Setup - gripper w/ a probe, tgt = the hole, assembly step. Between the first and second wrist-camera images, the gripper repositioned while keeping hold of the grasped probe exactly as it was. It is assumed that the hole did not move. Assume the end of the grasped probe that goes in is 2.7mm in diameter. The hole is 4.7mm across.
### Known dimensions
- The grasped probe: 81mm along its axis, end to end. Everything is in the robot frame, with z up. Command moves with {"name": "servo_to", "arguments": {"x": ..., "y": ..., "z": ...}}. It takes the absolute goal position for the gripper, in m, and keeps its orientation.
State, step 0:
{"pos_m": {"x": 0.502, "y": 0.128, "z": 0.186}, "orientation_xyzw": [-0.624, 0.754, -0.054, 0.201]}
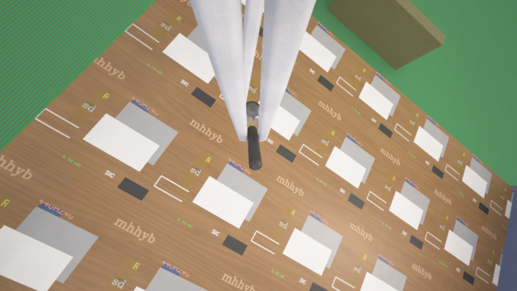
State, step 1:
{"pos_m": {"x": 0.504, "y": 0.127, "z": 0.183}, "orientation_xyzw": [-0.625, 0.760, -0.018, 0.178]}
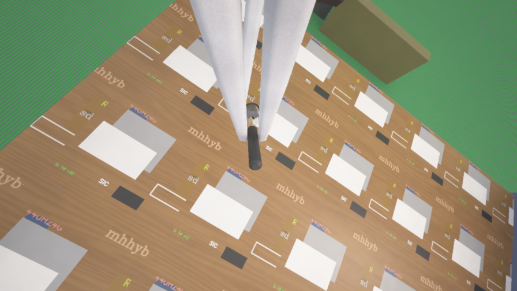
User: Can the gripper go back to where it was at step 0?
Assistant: {"name": "servo_to", "arguments": {"x": 0.502, "y": 0.128, "z": 0.186}}
